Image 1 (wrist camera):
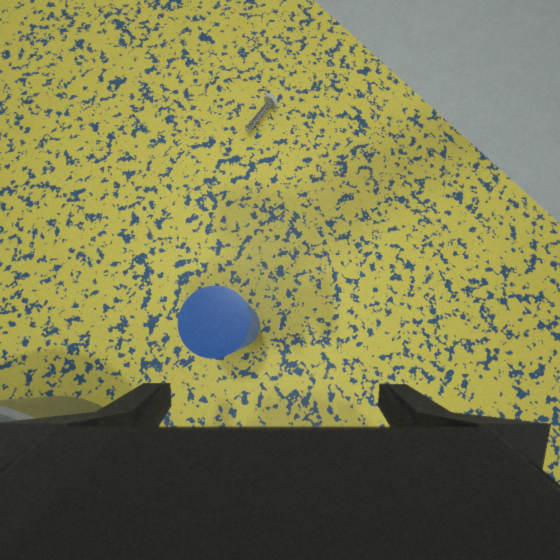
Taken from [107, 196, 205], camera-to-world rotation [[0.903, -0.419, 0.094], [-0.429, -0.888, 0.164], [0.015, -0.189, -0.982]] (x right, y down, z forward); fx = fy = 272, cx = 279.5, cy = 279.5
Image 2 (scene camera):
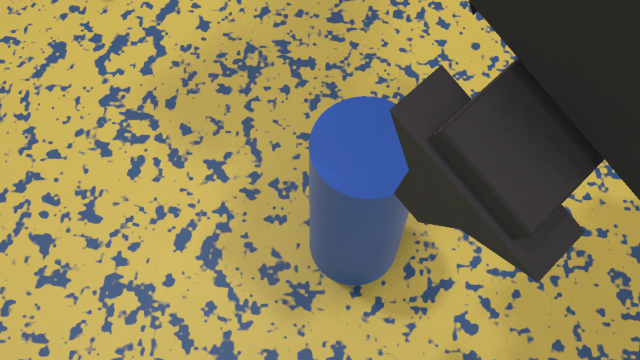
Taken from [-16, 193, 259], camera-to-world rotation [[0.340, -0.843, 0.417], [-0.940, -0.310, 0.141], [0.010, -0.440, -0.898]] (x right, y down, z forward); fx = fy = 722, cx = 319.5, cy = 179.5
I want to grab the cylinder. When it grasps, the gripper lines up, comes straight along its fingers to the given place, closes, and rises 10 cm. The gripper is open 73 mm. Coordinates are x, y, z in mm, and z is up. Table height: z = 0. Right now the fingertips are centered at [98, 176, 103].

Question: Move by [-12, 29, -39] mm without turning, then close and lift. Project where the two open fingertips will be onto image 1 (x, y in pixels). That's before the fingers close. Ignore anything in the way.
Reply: [157, 332] and [300, 332]

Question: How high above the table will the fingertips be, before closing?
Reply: 64 mm

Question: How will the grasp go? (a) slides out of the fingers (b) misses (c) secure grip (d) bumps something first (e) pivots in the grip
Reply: c

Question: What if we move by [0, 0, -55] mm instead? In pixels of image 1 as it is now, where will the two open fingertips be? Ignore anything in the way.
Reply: [209, 371] and [341, 372]

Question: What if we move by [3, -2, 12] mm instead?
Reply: [168, 404] and [403, 405]

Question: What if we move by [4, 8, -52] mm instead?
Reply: [208, 354] and [341, 355]

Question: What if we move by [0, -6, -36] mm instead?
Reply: [204, 388] and [356, 389]

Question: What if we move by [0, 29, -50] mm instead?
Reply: [186, 322] and [318, 323]

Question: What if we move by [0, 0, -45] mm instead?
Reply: [204, 374] and [345, 374]

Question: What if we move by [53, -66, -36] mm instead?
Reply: [360, 461] and [517, 461]

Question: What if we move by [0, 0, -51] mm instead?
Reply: [207, 372] and [342, 373]
